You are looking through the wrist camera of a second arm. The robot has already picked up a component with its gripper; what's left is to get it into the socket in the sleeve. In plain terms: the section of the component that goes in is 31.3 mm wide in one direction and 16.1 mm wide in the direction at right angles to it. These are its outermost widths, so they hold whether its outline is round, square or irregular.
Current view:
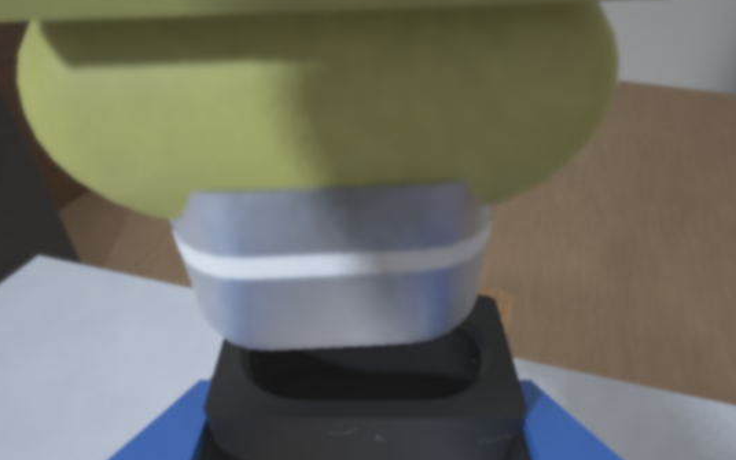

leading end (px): [340, 302]
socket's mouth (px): [365, 348]
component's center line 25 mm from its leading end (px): [321, 46]
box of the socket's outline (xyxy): [247, 310, 482, 394]
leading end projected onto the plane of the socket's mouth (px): [343, 363]
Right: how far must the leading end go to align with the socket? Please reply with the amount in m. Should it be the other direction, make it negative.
+0.003
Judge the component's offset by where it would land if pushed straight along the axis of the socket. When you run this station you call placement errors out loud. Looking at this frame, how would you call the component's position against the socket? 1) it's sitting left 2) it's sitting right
1
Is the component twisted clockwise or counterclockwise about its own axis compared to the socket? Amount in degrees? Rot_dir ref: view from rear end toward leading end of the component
counterclockwise, 3.0 degrees
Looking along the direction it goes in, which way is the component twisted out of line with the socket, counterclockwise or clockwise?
It's twisted 3.0° counterclockwise out of line.
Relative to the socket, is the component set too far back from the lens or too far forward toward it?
Too far forward toward the lens, 3 mm.
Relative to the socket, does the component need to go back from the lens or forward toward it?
Back from the lens, 3 mm.
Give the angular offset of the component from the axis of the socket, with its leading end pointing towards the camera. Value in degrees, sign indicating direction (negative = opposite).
0.0
